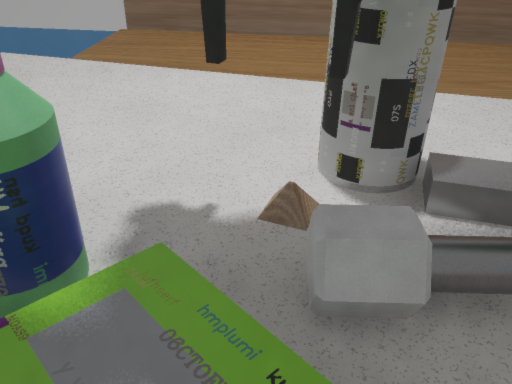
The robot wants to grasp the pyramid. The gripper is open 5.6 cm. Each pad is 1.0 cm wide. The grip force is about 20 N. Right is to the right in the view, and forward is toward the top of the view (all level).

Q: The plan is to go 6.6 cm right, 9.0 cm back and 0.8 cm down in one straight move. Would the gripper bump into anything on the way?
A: No
